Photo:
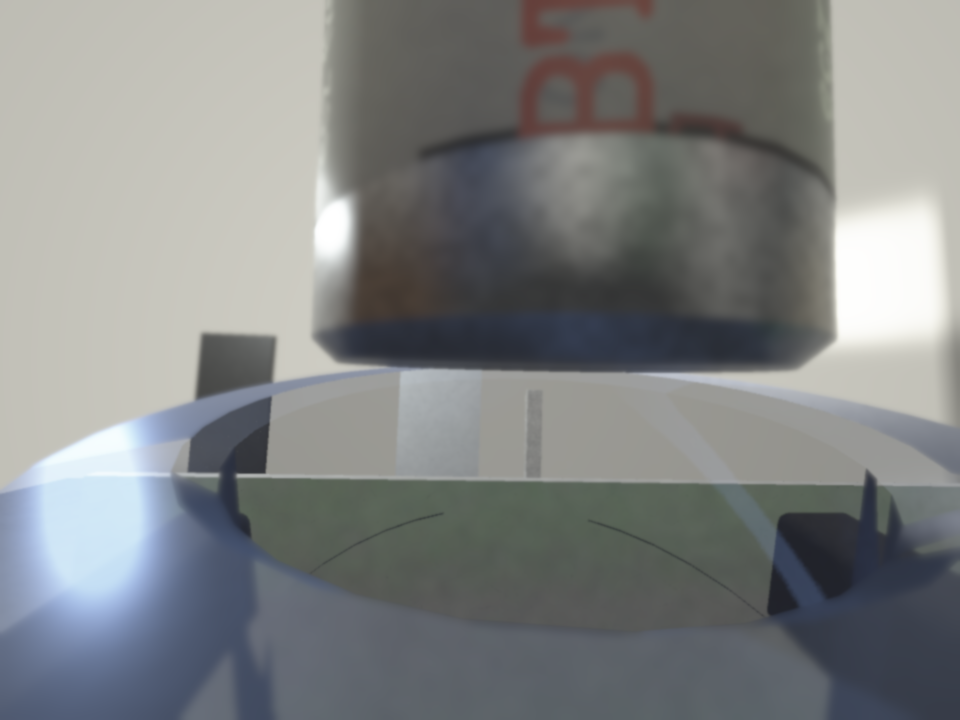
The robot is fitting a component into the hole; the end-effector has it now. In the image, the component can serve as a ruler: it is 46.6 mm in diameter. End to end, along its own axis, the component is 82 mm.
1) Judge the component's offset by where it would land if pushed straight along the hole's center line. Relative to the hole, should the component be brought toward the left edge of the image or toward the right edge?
It should be brought toward the left edge.

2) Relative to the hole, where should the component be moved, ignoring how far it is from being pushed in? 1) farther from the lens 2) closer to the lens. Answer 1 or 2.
2

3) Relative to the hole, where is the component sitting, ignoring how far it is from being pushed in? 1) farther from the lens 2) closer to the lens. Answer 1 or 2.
1

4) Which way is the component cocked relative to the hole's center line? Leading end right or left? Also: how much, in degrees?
0°

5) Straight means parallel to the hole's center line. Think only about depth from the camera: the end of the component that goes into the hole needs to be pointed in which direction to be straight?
Away from the camera

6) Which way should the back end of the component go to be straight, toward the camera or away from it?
Toward the camera, by 9°.

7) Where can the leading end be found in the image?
(540, 368)

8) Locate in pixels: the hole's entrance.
(521, 399)

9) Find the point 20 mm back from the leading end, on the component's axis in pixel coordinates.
(543, 194)

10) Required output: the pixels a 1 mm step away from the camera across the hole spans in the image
2.0

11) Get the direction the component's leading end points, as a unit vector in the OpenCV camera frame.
[-0.02, 1.00, -0.05]

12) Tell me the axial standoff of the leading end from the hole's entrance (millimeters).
3.4

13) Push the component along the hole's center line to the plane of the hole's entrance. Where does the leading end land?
(540, 397)
